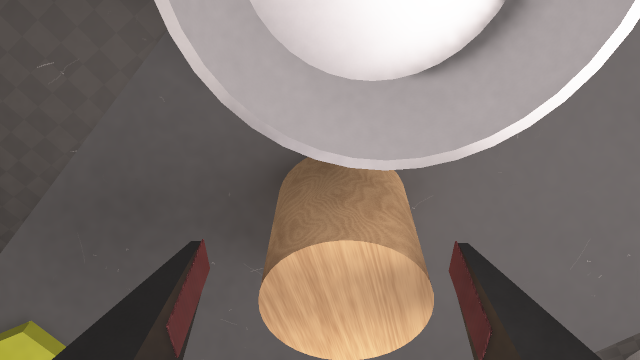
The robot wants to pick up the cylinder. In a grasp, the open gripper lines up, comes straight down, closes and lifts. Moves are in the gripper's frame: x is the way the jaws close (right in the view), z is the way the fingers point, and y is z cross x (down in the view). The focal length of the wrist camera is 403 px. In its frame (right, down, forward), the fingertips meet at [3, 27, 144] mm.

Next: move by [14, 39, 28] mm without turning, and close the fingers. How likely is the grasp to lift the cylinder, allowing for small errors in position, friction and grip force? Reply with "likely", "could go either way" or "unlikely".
could go either way

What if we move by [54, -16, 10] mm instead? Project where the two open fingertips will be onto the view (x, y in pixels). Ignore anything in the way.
[357, 200] and [607, 202]

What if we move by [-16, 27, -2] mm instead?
[176, 309] and [399, 312]
